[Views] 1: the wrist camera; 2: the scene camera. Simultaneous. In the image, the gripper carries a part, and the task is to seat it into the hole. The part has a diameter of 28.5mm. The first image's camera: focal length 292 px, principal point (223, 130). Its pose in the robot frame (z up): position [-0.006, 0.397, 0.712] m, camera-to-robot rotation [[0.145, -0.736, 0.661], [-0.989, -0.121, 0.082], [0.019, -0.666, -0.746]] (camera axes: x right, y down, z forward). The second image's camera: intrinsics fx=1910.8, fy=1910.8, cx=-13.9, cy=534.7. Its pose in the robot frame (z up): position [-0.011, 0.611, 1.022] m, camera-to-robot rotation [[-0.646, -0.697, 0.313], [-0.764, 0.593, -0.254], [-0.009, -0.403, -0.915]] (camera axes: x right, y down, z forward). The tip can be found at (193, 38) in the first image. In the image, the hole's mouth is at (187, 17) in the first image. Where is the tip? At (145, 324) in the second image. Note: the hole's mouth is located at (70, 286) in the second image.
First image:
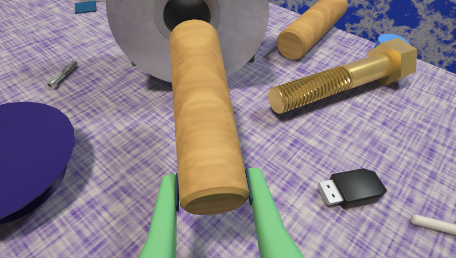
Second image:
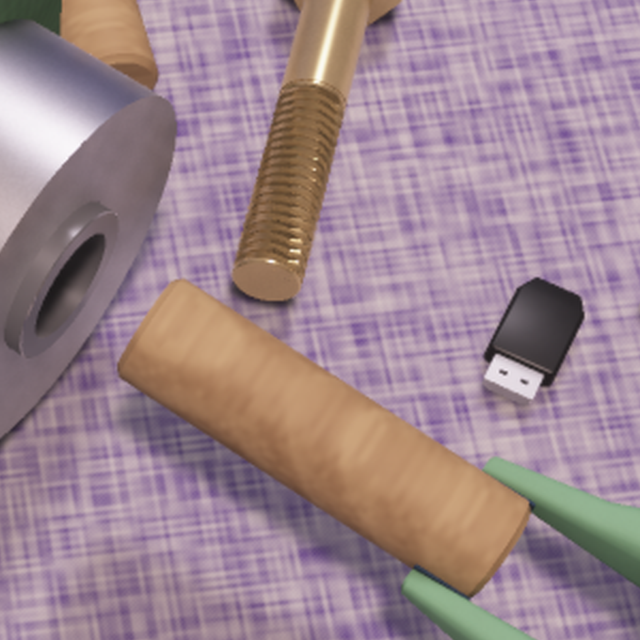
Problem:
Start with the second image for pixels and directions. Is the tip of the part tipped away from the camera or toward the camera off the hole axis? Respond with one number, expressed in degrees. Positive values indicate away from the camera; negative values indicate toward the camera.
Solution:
-9
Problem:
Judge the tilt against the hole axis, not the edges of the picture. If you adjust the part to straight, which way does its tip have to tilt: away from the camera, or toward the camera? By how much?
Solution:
Away from the camera, 9 degrees
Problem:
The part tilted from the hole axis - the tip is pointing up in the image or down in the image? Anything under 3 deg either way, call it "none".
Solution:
none
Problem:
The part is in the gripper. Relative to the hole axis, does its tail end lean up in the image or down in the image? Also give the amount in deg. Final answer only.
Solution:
Down, 1 deg
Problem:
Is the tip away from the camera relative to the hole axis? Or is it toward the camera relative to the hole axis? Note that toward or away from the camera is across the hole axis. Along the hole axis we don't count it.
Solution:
Away
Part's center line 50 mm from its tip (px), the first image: (202, 105)
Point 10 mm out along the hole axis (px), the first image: (187, 25)
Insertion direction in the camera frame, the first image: [-0.09, -0.74, 0.66]
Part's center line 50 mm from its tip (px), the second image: (319, 437)
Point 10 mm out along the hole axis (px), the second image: (104, 307)
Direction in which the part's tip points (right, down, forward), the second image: [-0.83, -0.55, 0.09]
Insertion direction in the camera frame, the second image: [-0.80, -0.54, 0.25]
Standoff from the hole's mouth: 19.6 mm
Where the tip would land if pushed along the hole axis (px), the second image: (79, 282)
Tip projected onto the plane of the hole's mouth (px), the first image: (193, 22)
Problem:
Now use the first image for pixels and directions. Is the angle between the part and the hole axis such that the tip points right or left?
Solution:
Left
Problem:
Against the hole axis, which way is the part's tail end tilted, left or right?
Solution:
Right
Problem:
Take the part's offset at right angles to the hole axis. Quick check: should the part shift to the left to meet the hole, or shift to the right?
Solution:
It should shift to the left.
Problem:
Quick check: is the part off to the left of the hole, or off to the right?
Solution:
It's off to the right.
